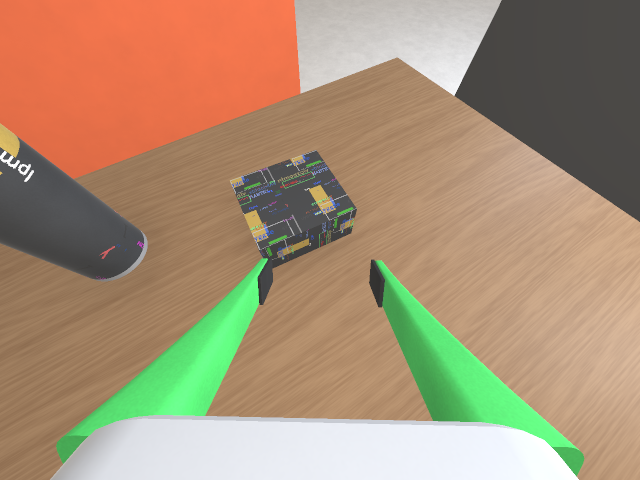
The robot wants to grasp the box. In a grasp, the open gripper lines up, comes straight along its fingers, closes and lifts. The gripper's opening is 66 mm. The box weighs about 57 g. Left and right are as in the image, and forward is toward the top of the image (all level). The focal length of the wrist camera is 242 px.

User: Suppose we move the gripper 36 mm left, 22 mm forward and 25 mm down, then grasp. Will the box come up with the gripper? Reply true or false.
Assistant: false

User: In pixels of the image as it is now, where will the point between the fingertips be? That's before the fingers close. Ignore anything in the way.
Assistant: (277, 256)

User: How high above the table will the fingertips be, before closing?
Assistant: 15 mm

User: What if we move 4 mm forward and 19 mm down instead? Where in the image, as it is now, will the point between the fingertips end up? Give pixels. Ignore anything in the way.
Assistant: (321, 274)

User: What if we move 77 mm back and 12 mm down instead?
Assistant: (321, 403)
